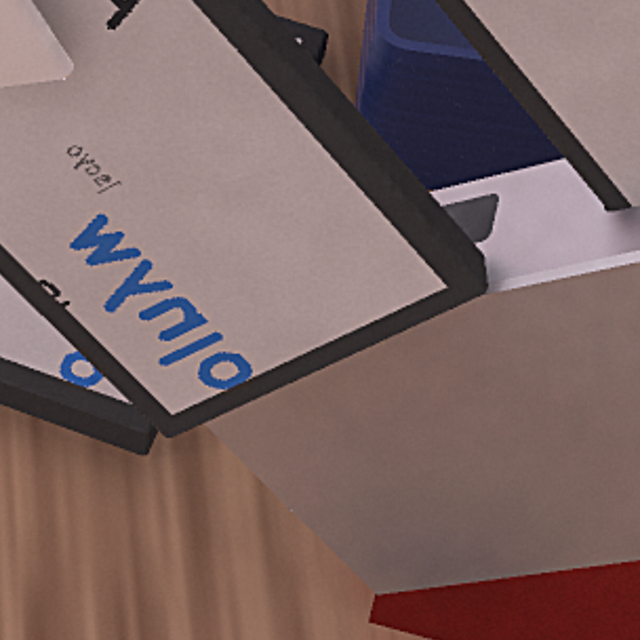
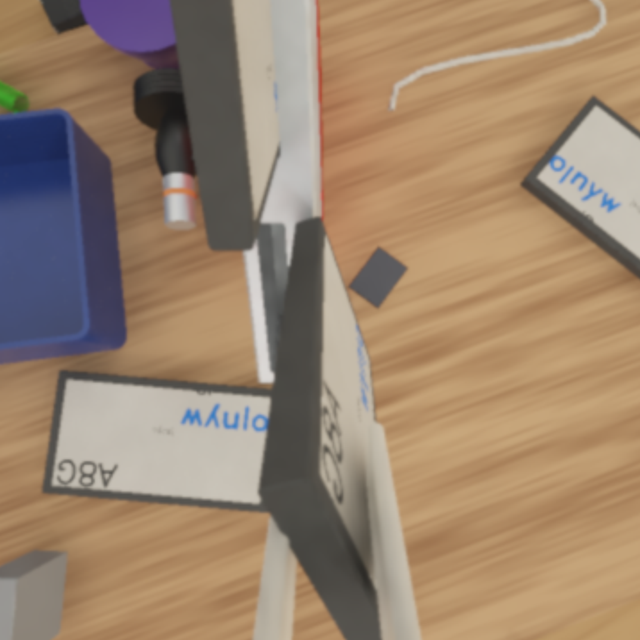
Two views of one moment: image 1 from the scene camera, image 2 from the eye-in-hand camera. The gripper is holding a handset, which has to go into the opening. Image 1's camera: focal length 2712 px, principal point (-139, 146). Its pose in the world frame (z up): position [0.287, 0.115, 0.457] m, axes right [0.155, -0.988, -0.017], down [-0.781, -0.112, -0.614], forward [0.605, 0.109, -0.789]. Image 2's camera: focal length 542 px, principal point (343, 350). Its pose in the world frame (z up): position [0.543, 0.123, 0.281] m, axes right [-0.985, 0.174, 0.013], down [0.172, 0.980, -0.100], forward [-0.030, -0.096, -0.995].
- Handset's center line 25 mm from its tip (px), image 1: (234, 256)
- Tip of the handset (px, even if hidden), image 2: (335, 297)
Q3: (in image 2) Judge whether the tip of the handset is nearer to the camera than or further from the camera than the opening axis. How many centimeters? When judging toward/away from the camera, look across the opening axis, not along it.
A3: Nearer, 0.51 cm
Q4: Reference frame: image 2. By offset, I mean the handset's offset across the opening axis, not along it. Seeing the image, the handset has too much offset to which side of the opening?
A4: The right
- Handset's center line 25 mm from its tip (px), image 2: (336, 335)
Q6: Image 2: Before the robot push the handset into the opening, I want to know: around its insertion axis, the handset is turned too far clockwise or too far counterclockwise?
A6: Too far counterclockwise
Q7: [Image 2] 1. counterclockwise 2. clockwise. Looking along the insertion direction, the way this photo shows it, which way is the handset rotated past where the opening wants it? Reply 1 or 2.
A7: 1
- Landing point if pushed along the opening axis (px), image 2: (335, 296)
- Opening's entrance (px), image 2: (276, 304)
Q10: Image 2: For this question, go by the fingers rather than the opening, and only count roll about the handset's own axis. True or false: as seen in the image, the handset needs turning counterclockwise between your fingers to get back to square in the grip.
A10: False
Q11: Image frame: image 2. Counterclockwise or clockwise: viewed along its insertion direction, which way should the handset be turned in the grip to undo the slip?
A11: It should be turned clockwise in the grip.
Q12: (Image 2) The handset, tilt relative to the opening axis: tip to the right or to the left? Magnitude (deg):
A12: 0°
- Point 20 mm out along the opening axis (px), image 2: (271, 335)
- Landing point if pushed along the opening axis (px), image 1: (322, 350)
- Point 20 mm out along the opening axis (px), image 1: (267, 179)
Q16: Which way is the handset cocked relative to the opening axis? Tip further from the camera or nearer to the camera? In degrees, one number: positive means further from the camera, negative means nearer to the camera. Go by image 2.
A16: 0
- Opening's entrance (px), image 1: (335, 253)
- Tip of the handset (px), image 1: (322, 350)
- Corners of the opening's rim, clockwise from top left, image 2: (254, 222), (285, 222), (295, 373), (269, 373)
